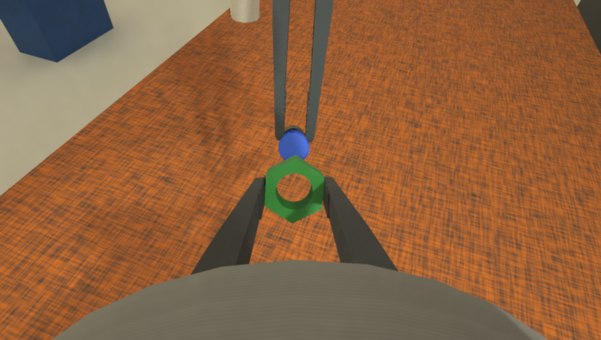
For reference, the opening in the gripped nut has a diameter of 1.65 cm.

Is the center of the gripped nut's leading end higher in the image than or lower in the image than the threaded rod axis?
lower
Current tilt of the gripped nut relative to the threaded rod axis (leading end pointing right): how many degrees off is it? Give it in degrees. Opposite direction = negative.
-1
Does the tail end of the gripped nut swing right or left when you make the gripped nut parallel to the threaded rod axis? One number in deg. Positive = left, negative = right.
+1
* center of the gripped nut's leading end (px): (293, 184)
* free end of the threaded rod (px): (293, 147)
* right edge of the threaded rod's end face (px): (308, 147)
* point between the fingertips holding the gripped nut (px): (294, 187)
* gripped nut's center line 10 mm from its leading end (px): (294, 189)
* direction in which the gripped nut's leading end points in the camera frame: [-0.04, -0.18, 0.98]
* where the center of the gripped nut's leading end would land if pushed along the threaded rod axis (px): (293, 181)
